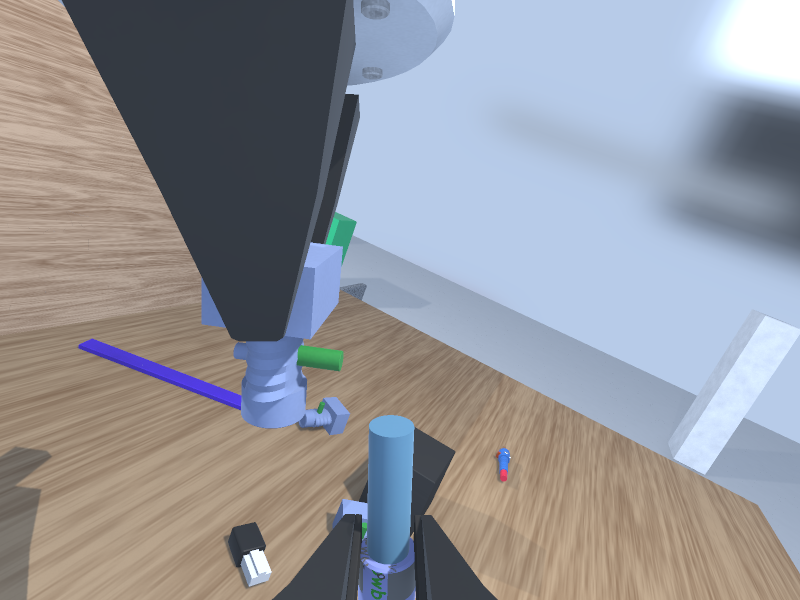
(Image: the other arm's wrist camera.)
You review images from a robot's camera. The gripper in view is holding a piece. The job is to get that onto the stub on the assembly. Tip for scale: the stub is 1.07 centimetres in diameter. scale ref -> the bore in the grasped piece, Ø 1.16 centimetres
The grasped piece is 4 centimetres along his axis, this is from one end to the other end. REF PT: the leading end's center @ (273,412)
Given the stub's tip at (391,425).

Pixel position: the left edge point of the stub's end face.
(368,426)

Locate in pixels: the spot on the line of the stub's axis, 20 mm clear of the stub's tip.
(393,344)

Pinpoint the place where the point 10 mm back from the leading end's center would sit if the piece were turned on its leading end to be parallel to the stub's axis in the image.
(272,372)

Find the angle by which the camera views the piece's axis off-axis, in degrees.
59

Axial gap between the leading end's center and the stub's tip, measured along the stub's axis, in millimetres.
1.4 mm

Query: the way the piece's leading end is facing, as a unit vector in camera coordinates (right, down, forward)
[-0.12, 0.95, 0.28]

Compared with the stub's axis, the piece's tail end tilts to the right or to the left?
Right

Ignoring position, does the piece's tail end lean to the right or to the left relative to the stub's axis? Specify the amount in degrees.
4° right

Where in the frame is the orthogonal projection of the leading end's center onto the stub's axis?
(391,420)

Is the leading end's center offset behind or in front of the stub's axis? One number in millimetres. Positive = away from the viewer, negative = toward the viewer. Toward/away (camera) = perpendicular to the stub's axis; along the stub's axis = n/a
+6.6

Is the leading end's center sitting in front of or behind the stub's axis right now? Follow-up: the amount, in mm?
6.6 mm behind

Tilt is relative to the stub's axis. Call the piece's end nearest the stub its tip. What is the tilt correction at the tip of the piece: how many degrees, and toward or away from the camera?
4° toward the camera

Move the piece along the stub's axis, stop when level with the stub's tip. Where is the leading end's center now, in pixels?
(273,417)

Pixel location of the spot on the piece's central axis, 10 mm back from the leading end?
(275,374)

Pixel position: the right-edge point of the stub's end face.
(413,424)

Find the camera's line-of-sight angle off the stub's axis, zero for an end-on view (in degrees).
62

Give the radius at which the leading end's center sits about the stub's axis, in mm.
28.4
